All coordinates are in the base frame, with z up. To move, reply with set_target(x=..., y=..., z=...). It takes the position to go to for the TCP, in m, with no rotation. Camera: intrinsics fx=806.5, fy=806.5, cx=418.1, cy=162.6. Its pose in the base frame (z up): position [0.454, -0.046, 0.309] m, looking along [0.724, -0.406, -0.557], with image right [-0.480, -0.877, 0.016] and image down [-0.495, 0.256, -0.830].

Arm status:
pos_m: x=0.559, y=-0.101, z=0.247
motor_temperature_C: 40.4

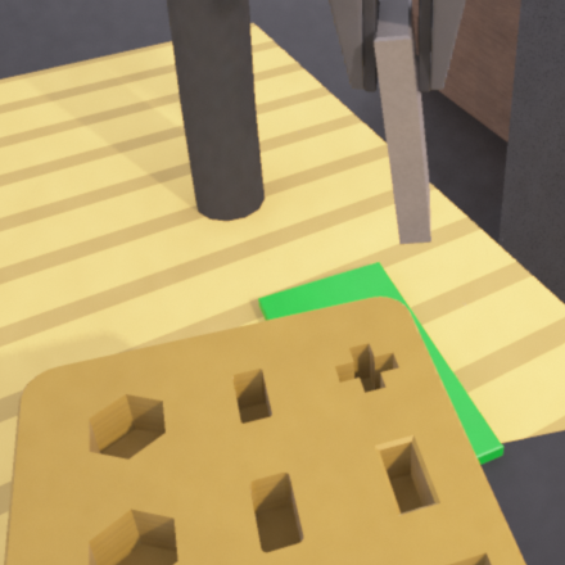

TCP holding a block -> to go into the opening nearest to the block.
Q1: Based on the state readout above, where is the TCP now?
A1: x=0.559, y=-0.101, z=0.247
